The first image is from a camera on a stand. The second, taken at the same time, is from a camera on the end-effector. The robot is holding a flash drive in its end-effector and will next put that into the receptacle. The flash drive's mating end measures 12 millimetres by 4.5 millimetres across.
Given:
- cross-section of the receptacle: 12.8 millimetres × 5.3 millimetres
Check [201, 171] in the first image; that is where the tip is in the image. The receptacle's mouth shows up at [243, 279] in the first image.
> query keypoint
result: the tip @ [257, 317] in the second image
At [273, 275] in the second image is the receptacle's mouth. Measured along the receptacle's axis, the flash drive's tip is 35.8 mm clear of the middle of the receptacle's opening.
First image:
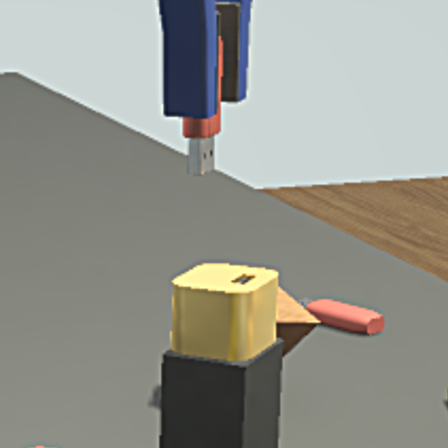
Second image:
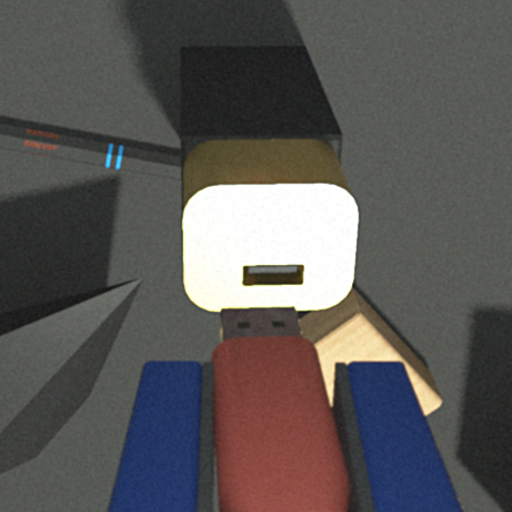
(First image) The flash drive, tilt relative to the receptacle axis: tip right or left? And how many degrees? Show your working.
Tip at [201, 171]
10 mm back along its center line: [201, 141]
If it were straight, that would be at [202, 141]
The difference has a component of 0.7 px left
At about 3.15 px/mm, that's 0.7 / 3.15 = 0.2 mm
Its rear end leans asin(0.2 / 10) = 1° that way, so its tip points right
Final answer: right, 1°
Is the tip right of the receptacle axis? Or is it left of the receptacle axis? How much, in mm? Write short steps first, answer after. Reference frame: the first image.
Tip at [201, 171], receptacle at [243, 279]
Gap along the axis ≈ 35.8 mm
Pushed straight in, it lands at [197, 278]
Its miss has a component of 46.1 px left
Scale that way ≈ 3.1 px/mm
Offset = 46.1 / 3.1 = 14.9 mm
Final answer: left, 14.9 mm
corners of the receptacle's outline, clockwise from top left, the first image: [228, 282], [243, 273], [258, 275], [244, 284]
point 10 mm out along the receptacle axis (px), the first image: [244, 249]
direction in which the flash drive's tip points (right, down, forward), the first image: [0.04, 0.96, 0.27]
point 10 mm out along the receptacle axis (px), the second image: [277, 302]
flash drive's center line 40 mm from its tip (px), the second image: [284, 495]
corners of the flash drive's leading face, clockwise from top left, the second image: [220, 306], [295, 304], [295, 328], [220, 330]
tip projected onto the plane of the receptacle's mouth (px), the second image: [243, 214]
